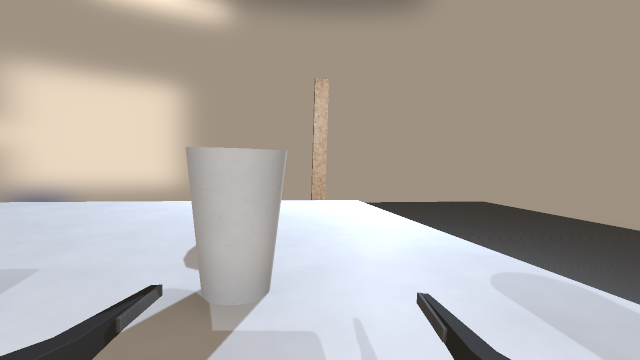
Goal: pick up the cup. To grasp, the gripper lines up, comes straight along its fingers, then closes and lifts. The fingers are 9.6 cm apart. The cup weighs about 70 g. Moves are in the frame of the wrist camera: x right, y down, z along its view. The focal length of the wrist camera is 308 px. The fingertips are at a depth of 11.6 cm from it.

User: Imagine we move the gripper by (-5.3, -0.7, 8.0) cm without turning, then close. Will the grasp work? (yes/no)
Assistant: no

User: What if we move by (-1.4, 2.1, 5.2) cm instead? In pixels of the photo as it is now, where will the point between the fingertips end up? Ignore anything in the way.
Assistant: (274, 297)

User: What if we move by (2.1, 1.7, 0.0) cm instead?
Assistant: (345, 338)

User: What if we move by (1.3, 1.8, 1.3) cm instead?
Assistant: (323, 326)
